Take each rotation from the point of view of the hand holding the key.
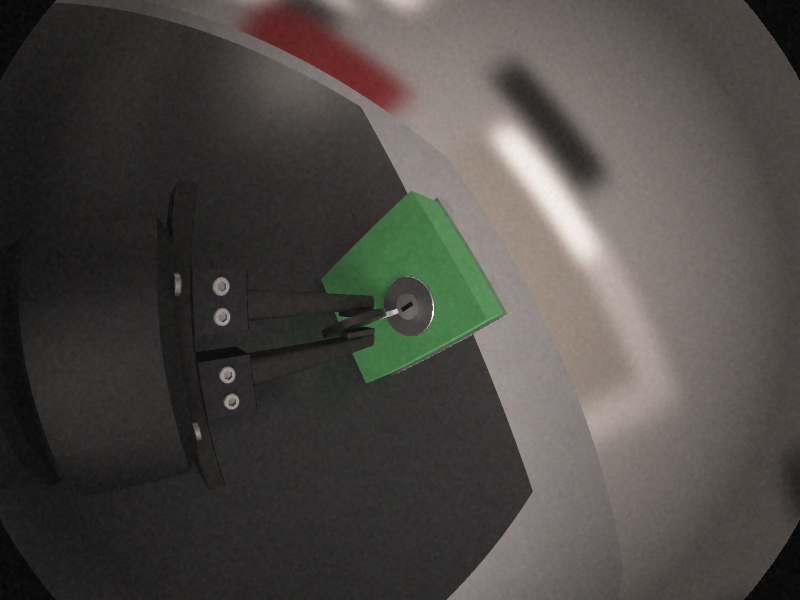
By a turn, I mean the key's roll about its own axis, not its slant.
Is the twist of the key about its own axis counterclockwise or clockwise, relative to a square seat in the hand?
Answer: counterclockwise
